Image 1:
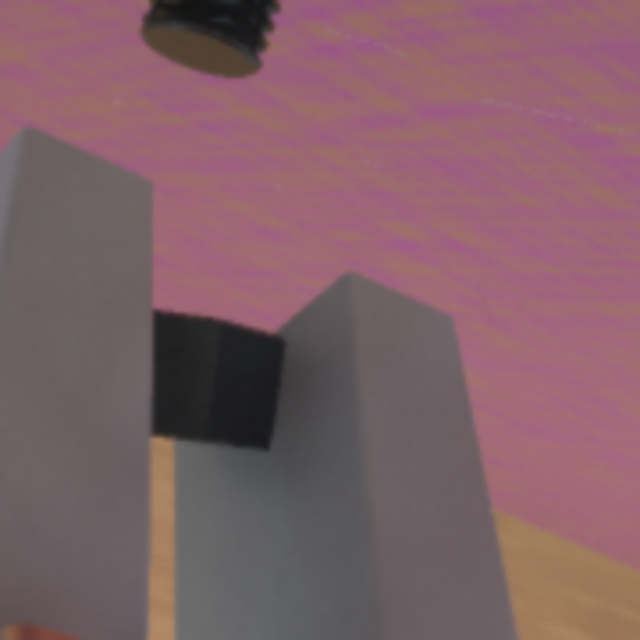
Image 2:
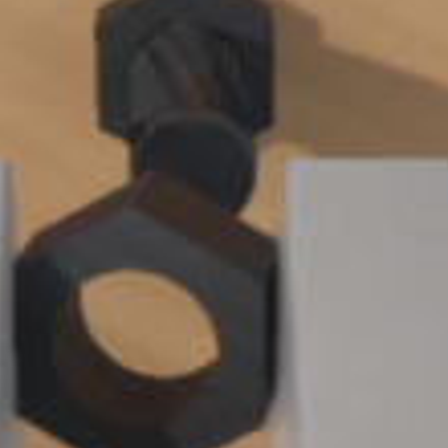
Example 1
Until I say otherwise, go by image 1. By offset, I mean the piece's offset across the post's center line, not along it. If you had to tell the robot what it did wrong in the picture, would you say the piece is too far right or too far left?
I'd say it's too far right.
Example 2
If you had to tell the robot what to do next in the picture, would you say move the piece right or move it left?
I'd say move it left.
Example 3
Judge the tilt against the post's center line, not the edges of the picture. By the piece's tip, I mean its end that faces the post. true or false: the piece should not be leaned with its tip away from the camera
false
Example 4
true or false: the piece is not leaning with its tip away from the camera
true
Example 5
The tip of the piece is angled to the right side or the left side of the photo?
It is angled to the left side.
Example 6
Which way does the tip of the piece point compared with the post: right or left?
Left
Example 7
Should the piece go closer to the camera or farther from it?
Farther
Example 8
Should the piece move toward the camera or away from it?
away
